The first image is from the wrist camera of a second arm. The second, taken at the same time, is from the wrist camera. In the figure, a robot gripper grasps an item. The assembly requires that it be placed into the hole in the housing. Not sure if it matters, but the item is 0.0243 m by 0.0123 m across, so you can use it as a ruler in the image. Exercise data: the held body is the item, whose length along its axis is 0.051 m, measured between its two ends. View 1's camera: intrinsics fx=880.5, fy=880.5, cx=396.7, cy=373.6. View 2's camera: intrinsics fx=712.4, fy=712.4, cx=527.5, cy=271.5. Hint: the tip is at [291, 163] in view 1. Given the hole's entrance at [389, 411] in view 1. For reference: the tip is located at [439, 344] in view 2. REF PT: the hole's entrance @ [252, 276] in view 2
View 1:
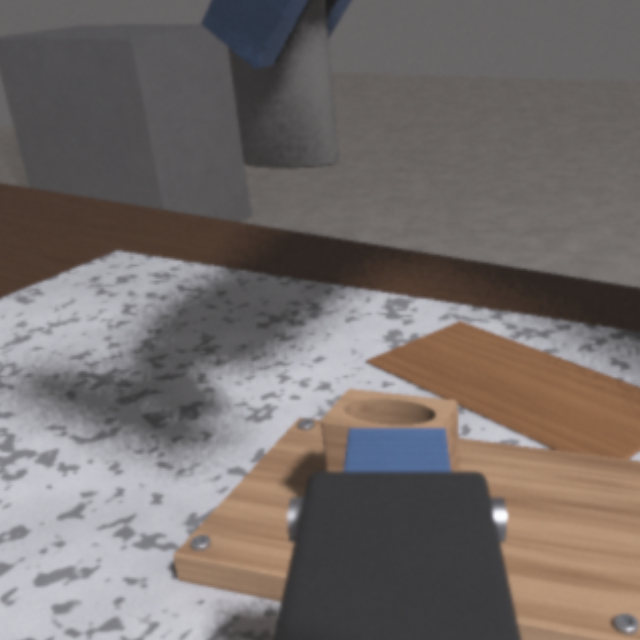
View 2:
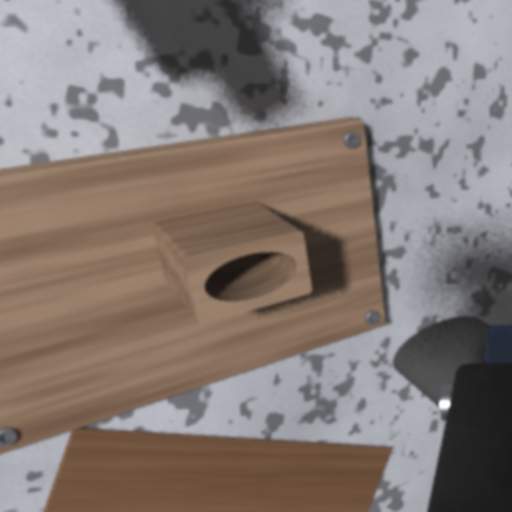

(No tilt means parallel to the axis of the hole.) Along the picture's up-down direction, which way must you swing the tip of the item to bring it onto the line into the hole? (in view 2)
Downward
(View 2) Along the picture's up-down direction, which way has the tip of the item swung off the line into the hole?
Upward
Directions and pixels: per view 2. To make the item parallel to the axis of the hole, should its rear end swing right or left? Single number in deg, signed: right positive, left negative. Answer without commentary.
-1
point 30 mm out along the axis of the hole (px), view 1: [380, 303]
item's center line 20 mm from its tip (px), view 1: [280, 73]
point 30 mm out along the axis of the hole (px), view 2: [295, 315]
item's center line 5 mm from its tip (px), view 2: [452, 353]
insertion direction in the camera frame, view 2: [-0.62, -0.31, 0.72]
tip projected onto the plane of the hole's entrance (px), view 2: [322, 260]
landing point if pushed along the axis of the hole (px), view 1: [320, 401]
